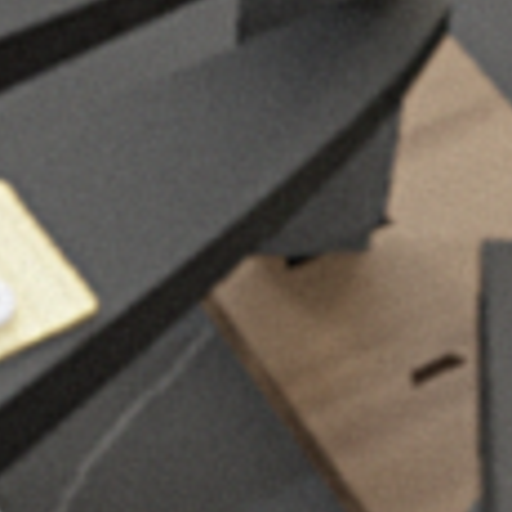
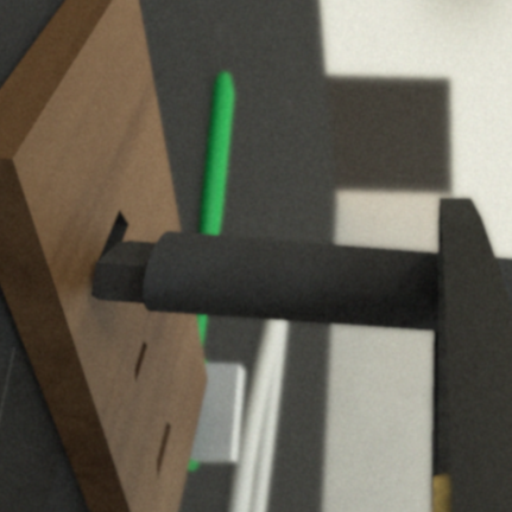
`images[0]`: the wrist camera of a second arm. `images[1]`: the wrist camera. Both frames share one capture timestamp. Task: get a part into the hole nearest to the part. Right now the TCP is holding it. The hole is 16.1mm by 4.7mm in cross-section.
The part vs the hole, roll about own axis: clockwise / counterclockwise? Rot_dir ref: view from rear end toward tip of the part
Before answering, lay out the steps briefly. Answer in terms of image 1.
Across its tip, its midline runs from (250, 242) to (359, 240)
Matched to the hole, that would run from (258, 262) to (352, 221)
So it's rolled about 27° clockwise
Answer: Clockwise
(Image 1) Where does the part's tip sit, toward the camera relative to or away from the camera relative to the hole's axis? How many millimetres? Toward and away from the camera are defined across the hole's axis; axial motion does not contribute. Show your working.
Image 1: tip at (305, 241), hole at (332, 233)
Image 2: tip at (107, 265), hole at (111, 248)
Let g be the gap along the axis, d the offset away from image 1's camera, and s the offset to the right in image 1
s ≈ -3.3 mm
In image 1 it looks -1.1 mm out along the axis: 0.64 g + 0.77 d + 0.01 s = -1.1
In image 2 it looks -0.4 mm out along the axis: 0.95 g - 0.05 d + 0.31 s = -0.4
Solving: g = 0.6 mm, d = -1.8 mm
Answer: Toward, 1.8 mm
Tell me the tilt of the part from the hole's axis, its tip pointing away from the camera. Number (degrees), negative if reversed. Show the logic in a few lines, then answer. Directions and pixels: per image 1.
If it were straight, the part would be seen about 40° from end-on
It's seen about 36° from end-on
Its rear end leans 40 - 36 = 4° toward the camera, so its tip points away from the camera
Answer: 4
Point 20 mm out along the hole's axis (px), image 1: (338, 123)
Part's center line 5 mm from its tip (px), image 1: (308, 217)
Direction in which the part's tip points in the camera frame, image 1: [-0.09, 0.55, 0.83]
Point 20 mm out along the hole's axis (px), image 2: (255, 251)
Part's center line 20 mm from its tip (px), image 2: (255, 276)
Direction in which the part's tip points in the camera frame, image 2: [-0.99, -0.08, -0.07]
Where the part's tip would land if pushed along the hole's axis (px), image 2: (103, 265)
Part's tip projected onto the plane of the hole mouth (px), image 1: (305, 244)
